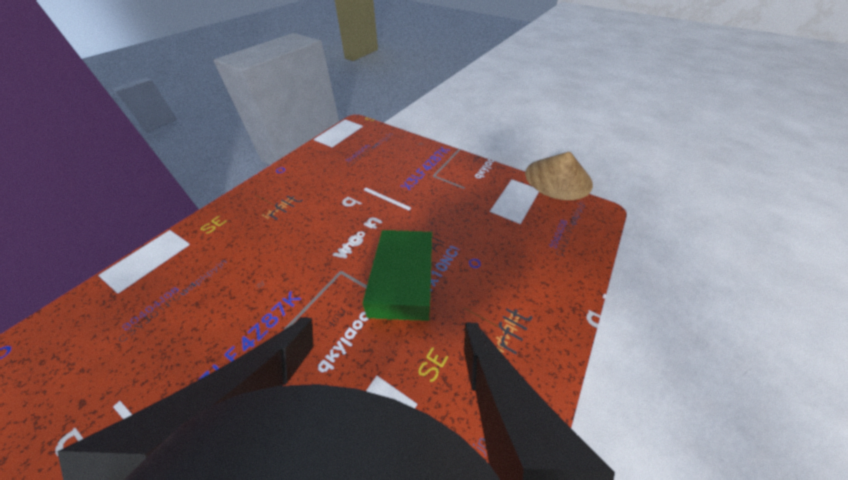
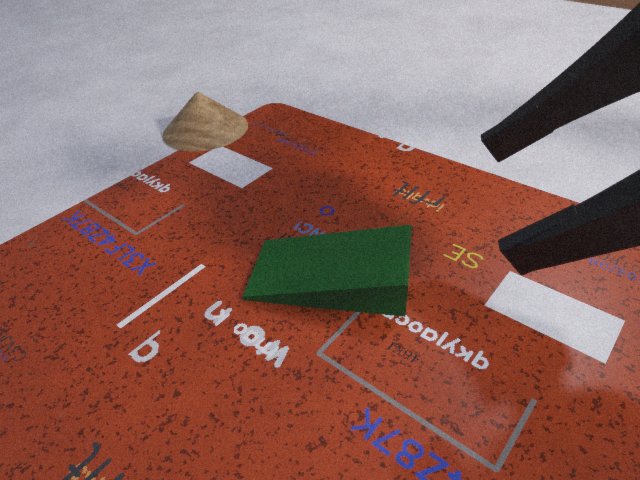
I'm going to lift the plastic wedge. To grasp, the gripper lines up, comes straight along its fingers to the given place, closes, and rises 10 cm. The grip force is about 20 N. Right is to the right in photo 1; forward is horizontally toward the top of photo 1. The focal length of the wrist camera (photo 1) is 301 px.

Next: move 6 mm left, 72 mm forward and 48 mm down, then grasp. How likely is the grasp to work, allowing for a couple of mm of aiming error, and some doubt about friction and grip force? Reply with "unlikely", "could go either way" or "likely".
likely

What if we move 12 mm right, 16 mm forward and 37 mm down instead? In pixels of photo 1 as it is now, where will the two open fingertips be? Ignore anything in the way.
[353, 332] and [474, 336]

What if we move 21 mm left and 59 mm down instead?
[306, 368] and [423, 372]
